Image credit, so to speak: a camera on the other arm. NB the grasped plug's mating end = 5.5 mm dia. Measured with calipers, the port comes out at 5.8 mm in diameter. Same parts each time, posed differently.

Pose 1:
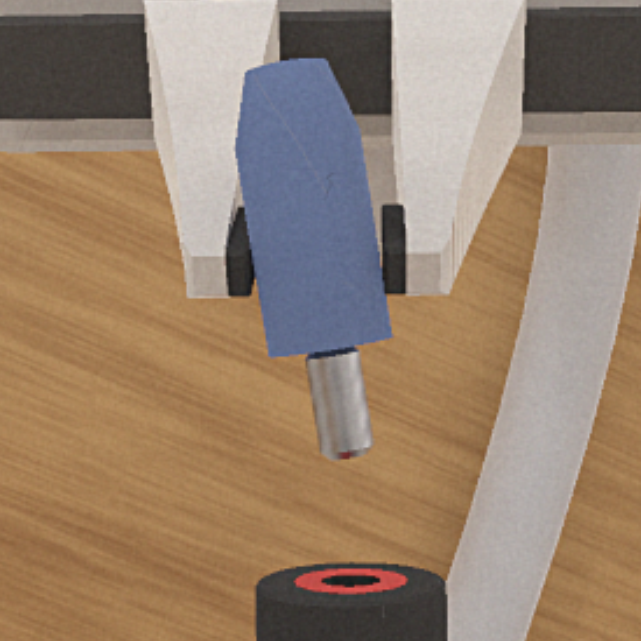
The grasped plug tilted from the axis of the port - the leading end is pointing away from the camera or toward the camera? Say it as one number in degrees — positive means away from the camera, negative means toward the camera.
0

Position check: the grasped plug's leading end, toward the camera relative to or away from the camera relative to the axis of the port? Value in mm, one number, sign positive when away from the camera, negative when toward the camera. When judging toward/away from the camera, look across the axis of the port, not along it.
5.1

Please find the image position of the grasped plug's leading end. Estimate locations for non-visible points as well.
x=348, y=456

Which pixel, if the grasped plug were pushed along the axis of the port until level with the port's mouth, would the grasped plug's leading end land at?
x=349, y=569

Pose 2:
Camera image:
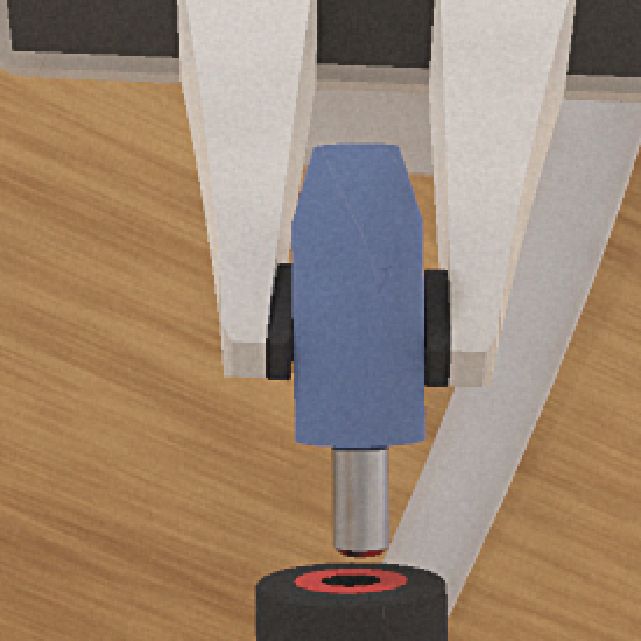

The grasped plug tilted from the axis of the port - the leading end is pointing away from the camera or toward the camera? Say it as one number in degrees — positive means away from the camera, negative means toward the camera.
0

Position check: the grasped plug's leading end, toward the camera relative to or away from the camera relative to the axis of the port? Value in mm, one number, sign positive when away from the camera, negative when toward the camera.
-0.5

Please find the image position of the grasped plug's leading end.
x=361, y=553

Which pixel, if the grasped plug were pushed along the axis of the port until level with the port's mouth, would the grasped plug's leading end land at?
x=361, y=581

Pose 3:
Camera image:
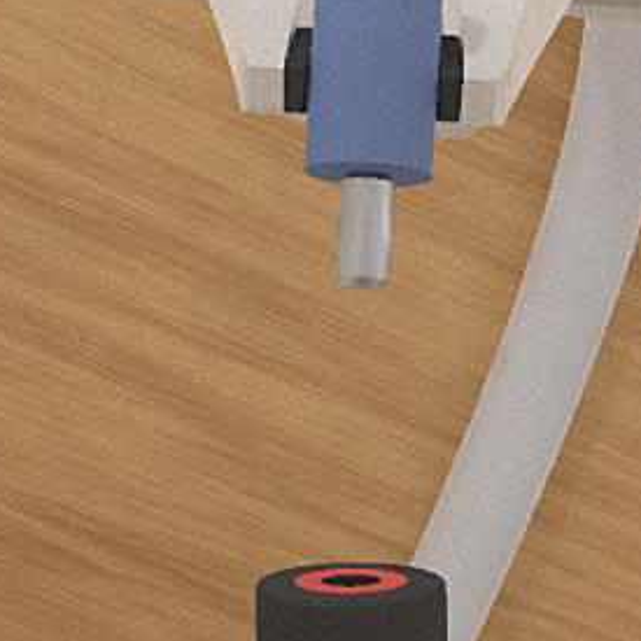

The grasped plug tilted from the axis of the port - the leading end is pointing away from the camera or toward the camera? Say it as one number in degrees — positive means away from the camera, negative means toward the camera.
-6

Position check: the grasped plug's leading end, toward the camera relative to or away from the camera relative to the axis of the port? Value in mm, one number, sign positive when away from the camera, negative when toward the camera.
2.0

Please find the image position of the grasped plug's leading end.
x=361, y=288

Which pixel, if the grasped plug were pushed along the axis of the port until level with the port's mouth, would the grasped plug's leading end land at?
x=364, y=576

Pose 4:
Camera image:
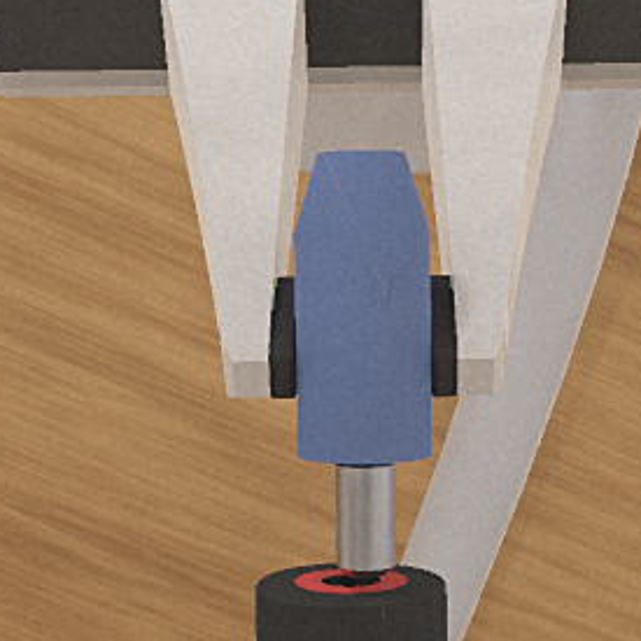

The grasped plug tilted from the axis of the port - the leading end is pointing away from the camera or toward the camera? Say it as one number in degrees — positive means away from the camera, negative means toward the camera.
0

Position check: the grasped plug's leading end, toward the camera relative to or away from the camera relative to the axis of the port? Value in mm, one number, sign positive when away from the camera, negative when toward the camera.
-4.7

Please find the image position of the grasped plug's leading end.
x=366, y=573

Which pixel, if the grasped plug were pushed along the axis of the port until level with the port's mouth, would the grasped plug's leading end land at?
x=366, y=591

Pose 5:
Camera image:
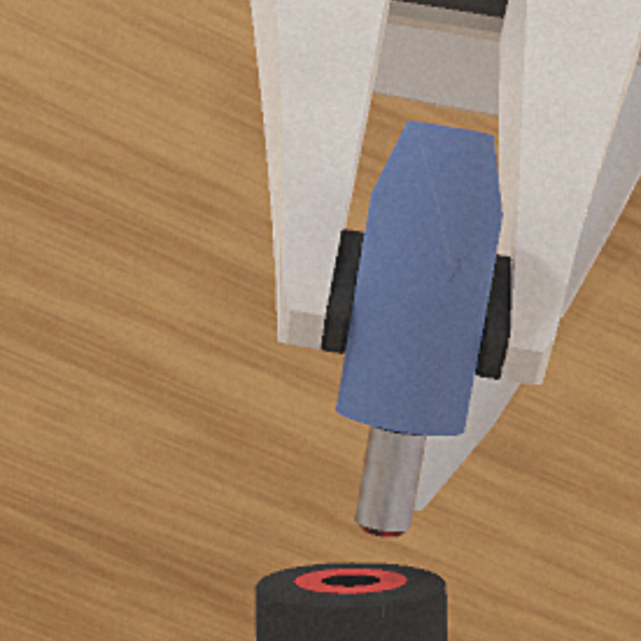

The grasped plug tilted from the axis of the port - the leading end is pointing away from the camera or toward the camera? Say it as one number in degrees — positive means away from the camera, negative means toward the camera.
5

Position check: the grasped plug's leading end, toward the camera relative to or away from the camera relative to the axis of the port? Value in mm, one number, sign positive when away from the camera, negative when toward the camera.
-0.2

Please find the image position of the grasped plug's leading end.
x=380, y=531

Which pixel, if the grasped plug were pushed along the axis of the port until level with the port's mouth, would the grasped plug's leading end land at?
x=381, y=580

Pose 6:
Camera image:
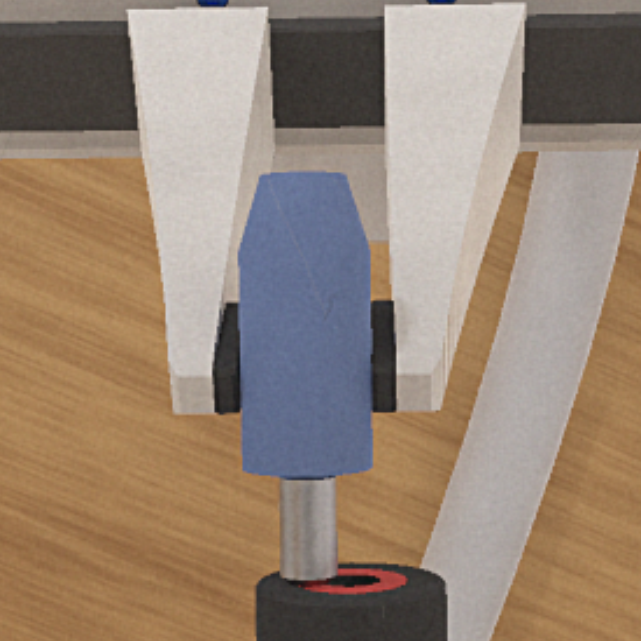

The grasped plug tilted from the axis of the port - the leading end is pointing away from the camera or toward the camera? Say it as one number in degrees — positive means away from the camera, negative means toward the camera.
0

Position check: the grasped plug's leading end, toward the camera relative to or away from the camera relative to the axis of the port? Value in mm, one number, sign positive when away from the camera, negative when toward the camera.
-1.1

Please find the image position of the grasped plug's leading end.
x=309, y=582

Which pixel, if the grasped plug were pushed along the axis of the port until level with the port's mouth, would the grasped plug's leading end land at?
x=309, y=584
